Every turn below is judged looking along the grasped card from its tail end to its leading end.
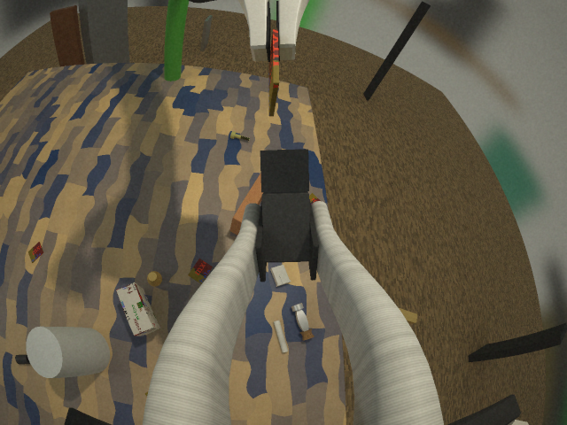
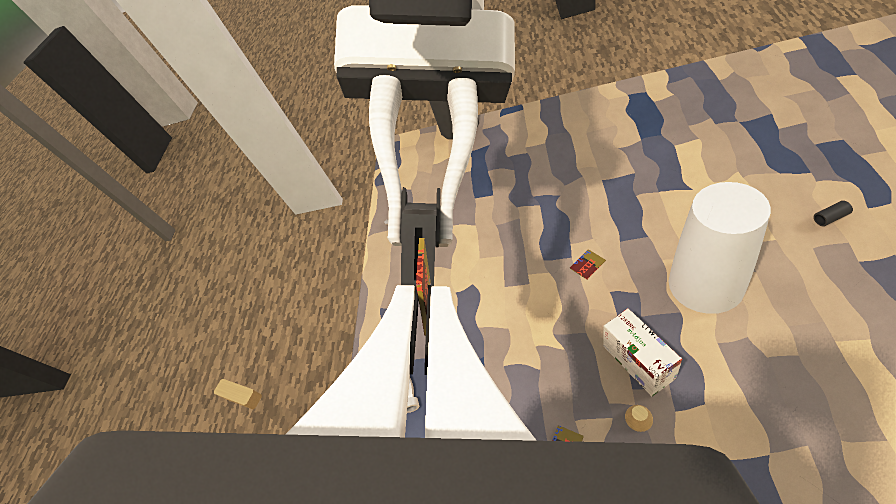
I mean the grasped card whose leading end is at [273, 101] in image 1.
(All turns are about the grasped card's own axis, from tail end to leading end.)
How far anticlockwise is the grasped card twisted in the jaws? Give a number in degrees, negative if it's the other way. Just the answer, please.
+8
